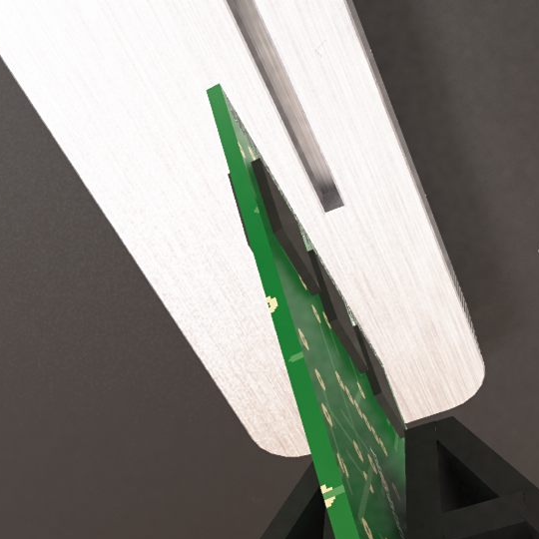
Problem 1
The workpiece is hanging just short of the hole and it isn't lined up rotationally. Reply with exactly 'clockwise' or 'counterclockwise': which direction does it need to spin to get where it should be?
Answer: clockwise
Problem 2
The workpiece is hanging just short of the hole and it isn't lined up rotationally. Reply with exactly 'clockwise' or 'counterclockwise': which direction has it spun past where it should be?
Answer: counterclockwise
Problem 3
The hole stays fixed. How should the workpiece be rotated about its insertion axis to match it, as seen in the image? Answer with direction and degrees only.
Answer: clockwise 2 degrees
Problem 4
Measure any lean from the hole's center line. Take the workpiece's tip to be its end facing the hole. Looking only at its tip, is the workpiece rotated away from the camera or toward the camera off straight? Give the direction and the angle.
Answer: Toward the camera, 5°
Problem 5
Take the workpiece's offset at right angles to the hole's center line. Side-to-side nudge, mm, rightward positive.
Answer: -1.8 mm
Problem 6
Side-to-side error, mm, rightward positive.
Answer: 1.8 mm
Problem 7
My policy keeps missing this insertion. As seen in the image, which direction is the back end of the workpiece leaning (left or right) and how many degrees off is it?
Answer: Right, 8 degrees
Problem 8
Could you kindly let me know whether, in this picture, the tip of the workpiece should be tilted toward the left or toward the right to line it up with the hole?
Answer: The tip should be tilted toward the right.
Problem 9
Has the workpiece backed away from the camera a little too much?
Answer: Yes
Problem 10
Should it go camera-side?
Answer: Yes.
